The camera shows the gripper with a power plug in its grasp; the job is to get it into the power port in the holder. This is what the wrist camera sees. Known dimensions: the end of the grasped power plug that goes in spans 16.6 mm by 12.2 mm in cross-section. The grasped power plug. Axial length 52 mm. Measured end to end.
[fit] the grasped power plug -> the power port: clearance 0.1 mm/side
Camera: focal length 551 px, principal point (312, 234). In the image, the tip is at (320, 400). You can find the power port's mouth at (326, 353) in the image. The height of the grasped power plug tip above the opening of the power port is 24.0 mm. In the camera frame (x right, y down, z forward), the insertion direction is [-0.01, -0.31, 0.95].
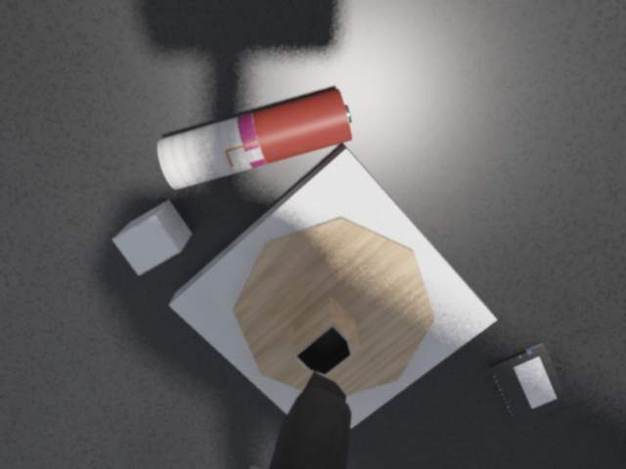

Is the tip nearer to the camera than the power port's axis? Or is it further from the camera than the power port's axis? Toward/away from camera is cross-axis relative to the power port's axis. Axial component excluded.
further
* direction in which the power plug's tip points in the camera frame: [0.13, -0.29, 0.95]
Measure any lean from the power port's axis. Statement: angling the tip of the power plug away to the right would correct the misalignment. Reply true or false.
false
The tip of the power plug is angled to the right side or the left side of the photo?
It is angled to the right side.
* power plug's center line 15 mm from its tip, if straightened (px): (321, 433)
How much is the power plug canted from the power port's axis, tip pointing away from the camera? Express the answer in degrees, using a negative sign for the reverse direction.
+2
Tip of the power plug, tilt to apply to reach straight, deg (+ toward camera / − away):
2°
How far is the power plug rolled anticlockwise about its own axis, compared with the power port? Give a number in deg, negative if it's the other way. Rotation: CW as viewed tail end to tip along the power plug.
+22
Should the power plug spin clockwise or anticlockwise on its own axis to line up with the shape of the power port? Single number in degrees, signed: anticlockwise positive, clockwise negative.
-22
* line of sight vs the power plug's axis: 34°
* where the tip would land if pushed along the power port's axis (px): (318, 358)
